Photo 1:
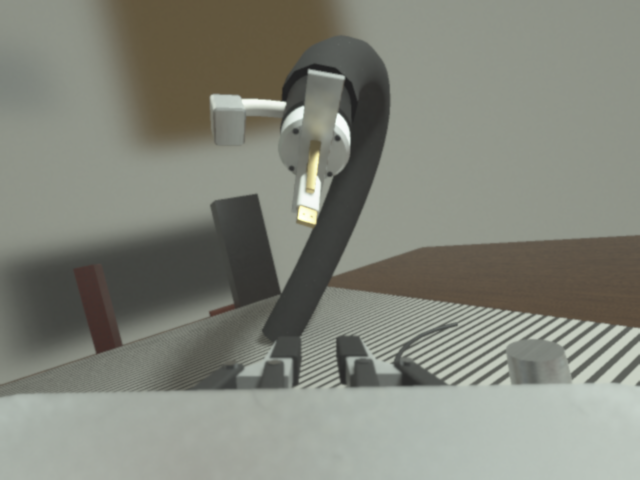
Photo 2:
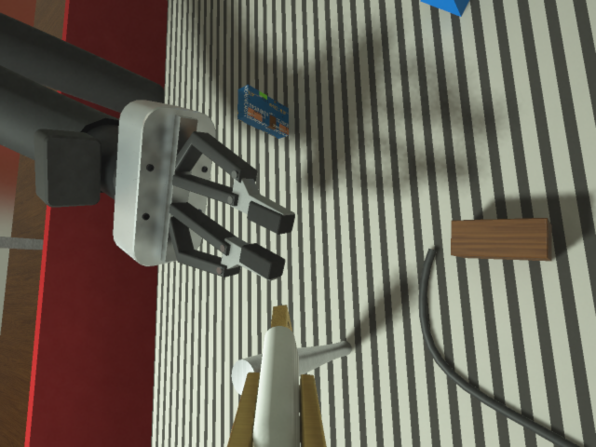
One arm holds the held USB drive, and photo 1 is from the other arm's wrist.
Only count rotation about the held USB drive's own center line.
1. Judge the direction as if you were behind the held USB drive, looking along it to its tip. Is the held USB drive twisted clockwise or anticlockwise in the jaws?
anticlockwise
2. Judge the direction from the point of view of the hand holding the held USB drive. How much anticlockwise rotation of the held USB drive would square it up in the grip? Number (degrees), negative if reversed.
-13
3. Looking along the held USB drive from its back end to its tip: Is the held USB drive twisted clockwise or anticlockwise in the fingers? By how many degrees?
anticlockwise, 13 deg
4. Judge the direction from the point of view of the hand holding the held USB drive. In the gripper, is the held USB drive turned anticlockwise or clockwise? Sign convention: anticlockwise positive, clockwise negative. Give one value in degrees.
13
